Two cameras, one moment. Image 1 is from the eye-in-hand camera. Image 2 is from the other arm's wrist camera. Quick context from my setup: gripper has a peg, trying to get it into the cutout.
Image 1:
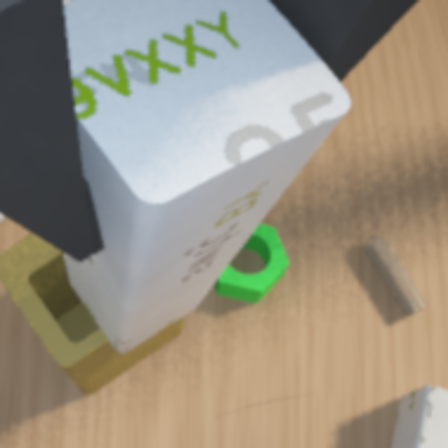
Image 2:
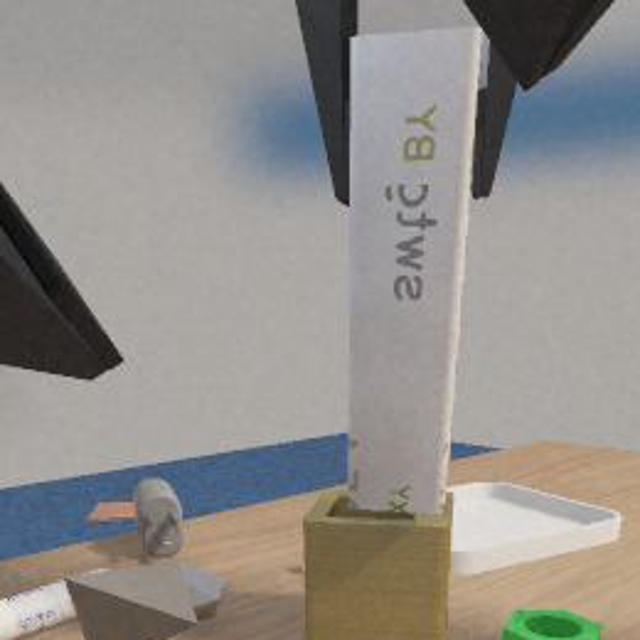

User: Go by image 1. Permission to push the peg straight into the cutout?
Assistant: No. Tilt the peg's top 4° left and 8° farther from the camera, pivoting on its leading end. Move the peg 15 mm left and 11 mm farther from the camera. Then push it straight in.
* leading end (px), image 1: (133, 290)
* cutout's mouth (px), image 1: (86, 285)
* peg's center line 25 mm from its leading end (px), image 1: (138, 270)
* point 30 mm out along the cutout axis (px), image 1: (73, 251)
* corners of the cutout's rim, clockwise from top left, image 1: (24, 277), (100, 227), (151, 294), (73, 346)
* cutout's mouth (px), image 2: (373, 507)
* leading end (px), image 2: (399, 493)
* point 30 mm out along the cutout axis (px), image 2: (375, 428)
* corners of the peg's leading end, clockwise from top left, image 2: (361, 474), (447, 479), (442, 514), (346, 508)
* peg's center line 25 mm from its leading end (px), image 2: (402, 425)
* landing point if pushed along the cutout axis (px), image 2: (398, 518)
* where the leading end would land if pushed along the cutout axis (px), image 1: (135, 299)
